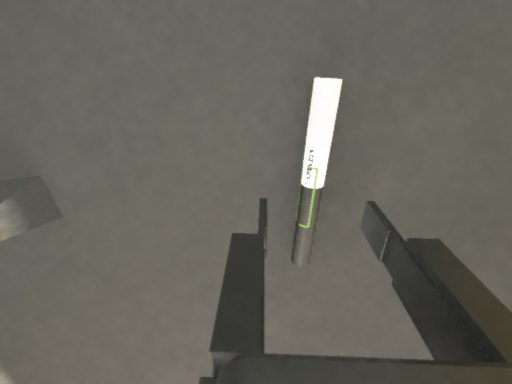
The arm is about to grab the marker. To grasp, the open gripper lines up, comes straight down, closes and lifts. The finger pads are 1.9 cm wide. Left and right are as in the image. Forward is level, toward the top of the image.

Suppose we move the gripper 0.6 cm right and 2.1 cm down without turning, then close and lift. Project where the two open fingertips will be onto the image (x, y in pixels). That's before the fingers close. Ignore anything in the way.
[276, 194] and [361, 196]

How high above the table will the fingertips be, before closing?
2.5 cm

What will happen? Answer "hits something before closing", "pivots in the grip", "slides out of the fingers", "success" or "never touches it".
never touches it

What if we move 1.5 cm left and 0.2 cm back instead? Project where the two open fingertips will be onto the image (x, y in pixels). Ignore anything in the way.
[240, 214] and [335, 217]

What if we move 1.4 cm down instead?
[266, 200] and [355, 202]
